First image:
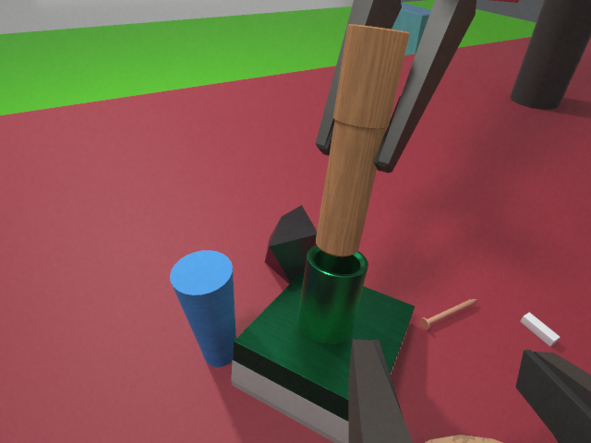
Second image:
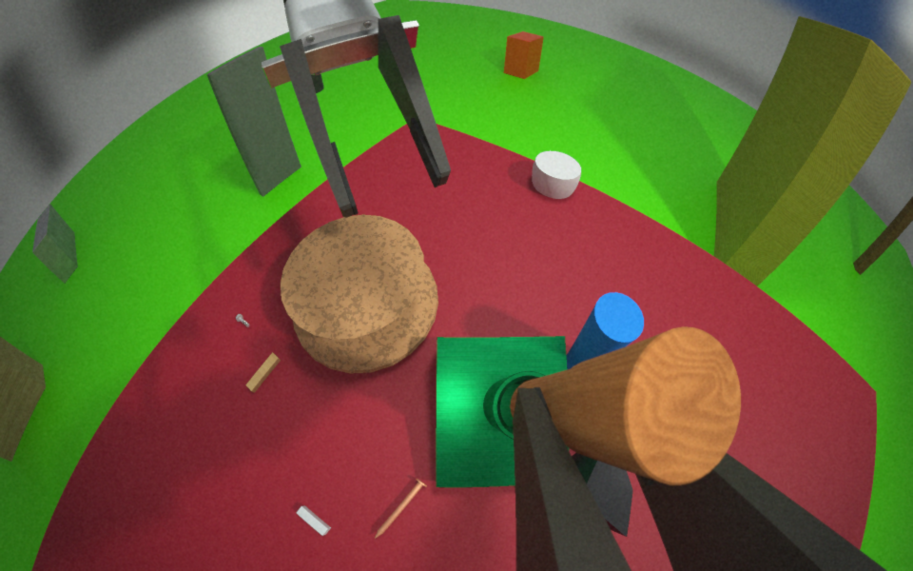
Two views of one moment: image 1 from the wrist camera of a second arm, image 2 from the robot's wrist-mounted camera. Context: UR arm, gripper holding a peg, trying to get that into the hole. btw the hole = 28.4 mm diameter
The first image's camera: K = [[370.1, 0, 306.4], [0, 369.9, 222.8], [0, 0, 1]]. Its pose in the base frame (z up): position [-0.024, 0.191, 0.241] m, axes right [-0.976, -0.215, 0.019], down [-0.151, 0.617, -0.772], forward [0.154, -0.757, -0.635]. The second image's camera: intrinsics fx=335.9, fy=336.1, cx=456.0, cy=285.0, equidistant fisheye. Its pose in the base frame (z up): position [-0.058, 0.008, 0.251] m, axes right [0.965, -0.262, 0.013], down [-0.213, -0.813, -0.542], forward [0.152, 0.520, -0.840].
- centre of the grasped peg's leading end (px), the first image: (336, 246)
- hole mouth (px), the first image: (337, 258)
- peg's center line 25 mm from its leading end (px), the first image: (344, 208)
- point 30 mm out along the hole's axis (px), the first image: (346, 213)
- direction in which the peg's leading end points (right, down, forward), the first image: [-0.13, 0.88, 0.46]
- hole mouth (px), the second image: (528, 406)
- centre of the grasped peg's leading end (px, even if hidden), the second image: (535, 405)
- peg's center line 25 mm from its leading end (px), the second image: (549, 406)
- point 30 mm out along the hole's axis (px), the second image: (543, 407)
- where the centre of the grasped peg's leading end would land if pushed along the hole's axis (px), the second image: (531, 405)
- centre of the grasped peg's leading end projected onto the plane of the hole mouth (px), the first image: (334, 257)

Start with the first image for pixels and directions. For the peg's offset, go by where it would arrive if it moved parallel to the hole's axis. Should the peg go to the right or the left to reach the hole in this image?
The right

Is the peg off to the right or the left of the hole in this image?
The left
